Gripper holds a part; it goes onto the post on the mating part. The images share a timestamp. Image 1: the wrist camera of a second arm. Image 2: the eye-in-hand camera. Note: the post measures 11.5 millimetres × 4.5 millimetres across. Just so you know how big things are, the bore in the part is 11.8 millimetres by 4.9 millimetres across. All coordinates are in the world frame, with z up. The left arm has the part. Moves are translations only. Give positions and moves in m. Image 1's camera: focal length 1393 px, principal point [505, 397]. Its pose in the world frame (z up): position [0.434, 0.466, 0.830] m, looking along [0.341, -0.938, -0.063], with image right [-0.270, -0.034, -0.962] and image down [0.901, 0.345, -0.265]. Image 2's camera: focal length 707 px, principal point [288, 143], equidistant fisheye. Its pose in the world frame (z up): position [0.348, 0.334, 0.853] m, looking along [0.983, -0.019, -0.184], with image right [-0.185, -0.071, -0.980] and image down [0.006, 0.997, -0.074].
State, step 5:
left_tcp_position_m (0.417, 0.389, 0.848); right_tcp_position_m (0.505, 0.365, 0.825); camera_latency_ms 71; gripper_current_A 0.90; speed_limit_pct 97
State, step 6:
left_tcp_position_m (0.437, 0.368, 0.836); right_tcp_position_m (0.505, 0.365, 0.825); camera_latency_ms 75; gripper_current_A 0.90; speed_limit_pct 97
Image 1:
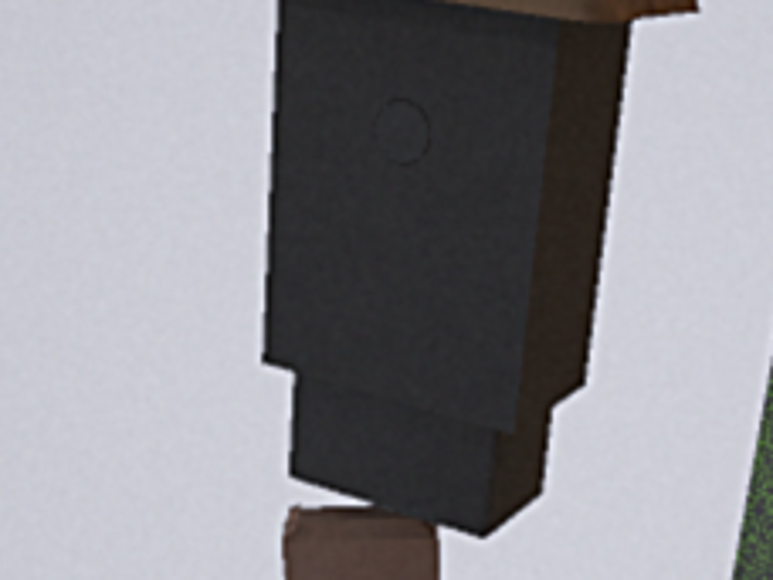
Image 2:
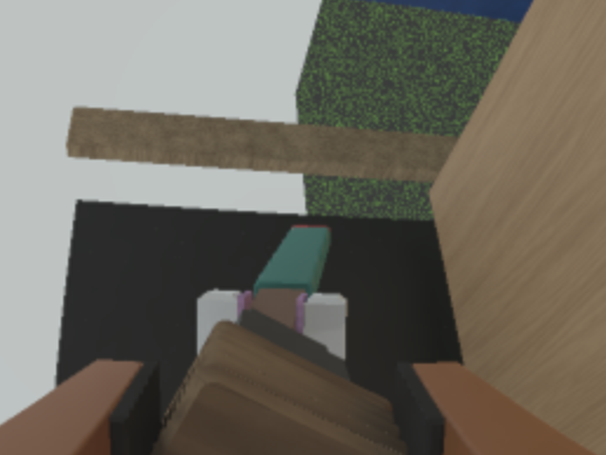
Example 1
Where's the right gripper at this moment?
(0.505, 0.365, 0.825)
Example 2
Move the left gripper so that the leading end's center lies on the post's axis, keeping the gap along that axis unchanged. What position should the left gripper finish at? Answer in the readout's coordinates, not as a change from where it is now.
(0.438, 0.370, 0.840)
